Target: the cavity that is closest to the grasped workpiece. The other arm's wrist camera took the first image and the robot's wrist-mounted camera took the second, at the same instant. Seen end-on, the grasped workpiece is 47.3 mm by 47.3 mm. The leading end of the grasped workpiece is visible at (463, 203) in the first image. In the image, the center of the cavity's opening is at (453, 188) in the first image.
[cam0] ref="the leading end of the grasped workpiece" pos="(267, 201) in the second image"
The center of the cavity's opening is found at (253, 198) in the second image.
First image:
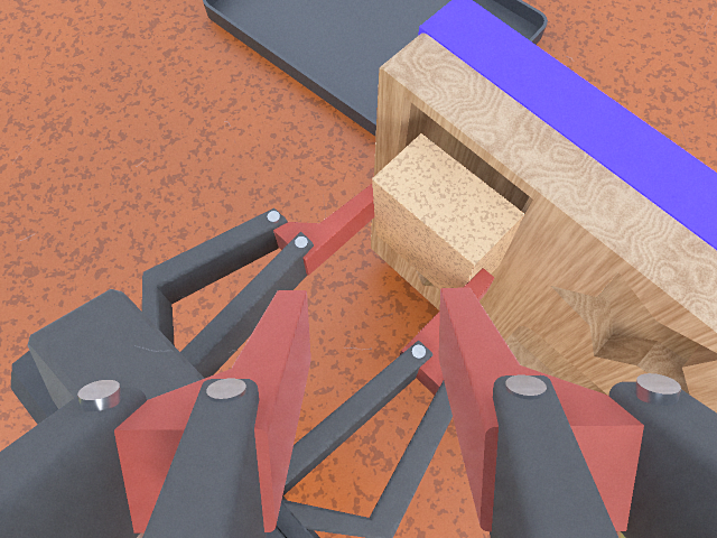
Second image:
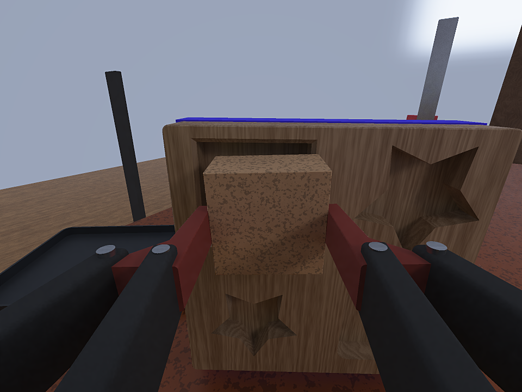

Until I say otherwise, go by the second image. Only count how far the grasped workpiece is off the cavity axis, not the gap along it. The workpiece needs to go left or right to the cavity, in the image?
Left
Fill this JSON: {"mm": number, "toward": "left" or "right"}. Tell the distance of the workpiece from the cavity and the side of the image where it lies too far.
{"mm": 7.0, "toward": "right"}
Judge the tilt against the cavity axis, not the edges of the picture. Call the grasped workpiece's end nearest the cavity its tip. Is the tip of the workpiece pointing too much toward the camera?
Yes
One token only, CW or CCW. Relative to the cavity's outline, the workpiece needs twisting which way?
CW
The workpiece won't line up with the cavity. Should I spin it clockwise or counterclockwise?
Spin it 2° clockwise.
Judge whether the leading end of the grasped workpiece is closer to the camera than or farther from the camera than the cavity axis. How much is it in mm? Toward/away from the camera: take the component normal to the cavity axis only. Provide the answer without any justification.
1.0 mm farther
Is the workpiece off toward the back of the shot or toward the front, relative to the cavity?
Toward the back
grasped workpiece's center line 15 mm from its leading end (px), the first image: (437, 228)
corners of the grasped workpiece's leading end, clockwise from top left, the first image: (421, 132), (525, 213), (500, 264), (416, 195)
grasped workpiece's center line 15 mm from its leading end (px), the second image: (267, 215)
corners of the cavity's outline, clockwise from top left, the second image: (195, 142), (312, 144), (304, 245), (203, 243)
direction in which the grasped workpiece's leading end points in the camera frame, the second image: [0.02, -0.40, 0.92]
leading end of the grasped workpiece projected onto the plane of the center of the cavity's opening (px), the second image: (267, 200)
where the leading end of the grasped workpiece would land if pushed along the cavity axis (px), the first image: (465, 201)
